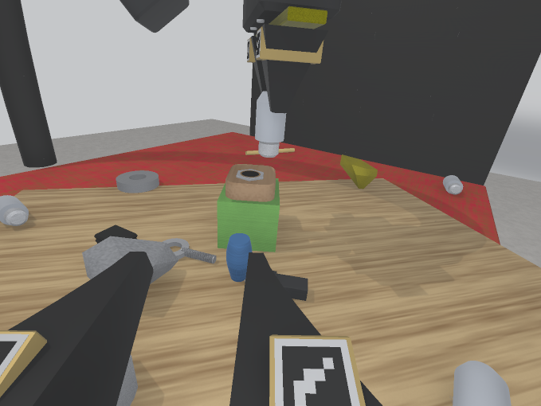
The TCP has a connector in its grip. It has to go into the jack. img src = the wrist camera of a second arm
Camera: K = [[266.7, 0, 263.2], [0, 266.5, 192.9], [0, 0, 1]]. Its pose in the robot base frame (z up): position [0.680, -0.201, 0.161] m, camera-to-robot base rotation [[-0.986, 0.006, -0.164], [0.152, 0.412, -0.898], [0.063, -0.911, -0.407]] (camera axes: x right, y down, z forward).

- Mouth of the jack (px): [250, 173]
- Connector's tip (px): [268, 155]
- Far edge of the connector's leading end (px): [268, 153]
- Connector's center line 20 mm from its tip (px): [269, 131]
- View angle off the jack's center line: 70°
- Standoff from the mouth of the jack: 0.0277 m
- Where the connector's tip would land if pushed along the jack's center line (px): [265, 186]
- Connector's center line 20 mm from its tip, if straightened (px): [269, 131]

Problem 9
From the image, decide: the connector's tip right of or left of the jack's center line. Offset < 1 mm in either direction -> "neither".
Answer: Right

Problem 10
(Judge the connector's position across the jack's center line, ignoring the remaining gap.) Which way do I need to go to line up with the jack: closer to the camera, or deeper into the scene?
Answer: Deeper into the scene.

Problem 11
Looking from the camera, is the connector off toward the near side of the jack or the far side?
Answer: Near side

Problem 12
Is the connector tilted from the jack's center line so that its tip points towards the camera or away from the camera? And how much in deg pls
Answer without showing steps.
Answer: 0°

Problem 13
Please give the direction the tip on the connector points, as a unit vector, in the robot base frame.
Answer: [0.00, 0.00, -1.00]

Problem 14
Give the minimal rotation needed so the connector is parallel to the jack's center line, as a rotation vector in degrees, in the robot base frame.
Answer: [0, 0, 0]

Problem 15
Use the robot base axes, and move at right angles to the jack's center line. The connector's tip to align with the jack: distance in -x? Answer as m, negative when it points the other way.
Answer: -0.0106
